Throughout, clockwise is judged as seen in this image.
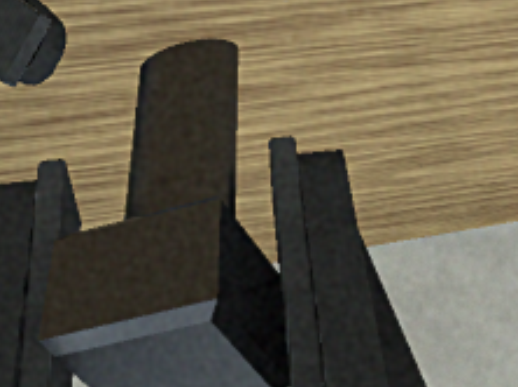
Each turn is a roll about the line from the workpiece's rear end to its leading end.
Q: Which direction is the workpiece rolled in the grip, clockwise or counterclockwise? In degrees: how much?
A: 20° counterclockwise
